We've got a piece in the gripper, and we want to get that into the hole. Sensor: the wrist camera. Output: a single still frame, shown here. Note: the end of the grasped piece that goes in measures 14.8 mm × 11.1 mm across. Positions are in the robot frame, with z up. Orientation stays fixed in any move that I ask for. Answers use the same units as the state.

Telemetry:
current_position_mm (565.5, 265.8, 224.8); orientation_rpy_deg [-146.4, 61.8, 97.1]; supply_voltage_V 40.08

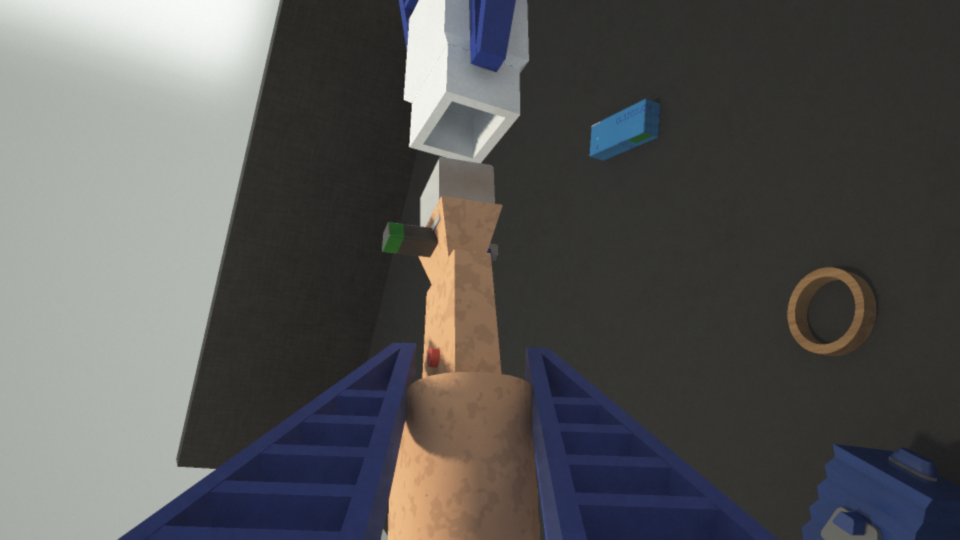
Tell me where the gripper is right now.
(565.5, 265.8, 224.8)
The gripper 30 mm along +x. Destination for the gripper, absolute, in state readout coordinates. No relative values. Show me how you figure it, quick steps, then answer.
Now at (565.5, 265.8, 224.8)
Move by (30.0, 0.0, 0.0)
x: 565.5 + 30.0 = 595.5
y: 265.8 + 0.0 = 265.8
z: 224.8 + 0.0 = 224.8
So: (595.5, 265.8, 224.8)
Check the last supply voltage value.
40.08 V
